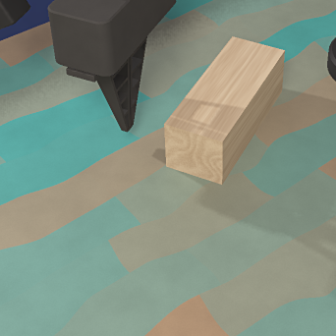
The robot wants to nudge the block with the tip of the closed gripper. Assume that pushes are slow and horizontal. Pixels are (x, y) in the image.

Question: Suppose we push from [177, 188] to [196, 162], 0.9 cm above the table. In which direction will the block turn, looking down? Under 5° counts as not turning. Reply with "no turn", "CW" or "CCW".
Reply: no turn
